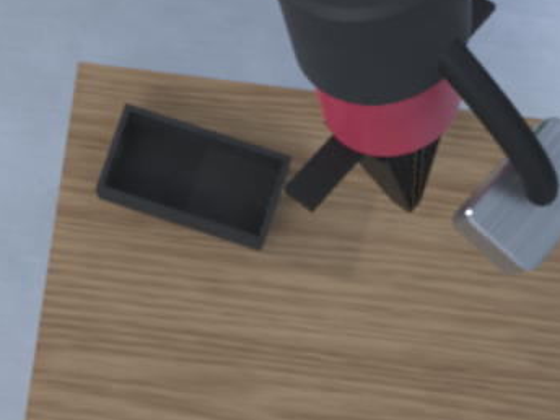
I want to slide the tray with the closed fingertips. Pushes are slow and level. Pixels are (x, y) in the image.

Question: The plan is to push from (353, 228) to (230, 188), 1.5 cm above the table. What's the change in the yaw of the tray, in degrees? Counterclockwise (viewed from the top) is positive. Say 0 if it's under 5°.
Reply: 0
